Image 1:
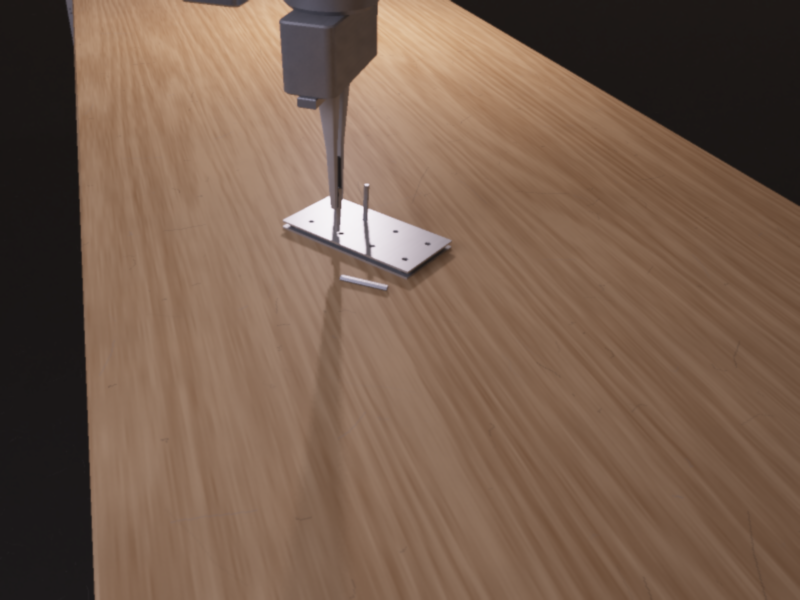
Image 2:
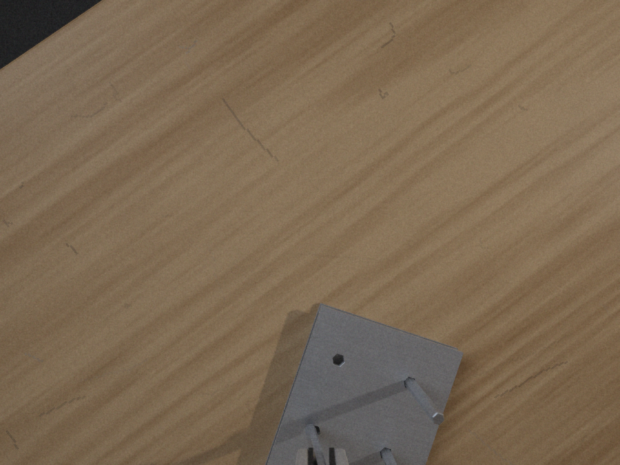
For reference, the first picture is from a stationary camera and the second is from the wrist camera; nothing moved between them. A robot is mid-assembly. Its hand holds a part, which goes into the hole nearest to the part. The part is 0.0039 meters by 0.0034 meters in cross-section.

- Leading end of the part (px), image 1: [337, 231]
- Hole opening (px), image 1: [341, 233]
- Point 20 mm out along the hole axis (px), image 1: [341, 207]
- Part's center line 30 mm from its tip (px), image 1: [340, 190]
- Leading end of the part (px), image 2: [310, 428]
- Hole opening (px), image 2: [314, 431]
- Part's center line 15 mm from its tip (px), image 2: [316, 453]
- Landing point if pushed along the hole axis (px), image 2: [309, 425]
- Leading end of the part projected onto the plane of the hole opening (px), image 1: [337, 233]

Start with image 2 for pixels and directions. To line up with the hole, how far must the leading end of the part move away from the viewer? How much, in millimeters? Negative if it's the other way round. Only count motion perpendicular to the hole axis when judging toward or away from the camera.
2.4

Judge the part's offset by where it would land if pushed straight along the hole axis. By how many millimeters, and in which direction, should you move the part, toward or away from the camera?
2.4 mm away from the camera

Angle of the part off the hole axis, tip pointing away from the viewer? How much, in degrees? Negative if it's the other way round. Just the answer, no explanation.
-2

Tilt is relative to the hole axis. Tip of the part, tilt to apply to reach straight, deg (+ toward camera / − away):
-2°

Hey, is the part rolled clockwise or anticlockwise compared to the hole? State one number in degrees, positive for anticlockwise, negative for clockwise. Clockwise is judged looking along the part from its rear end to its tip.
19

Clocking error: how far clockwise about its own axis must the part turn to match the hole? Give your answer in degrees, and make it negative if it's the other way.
19

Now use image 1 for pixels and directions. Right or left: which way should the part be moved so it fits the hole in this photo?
right
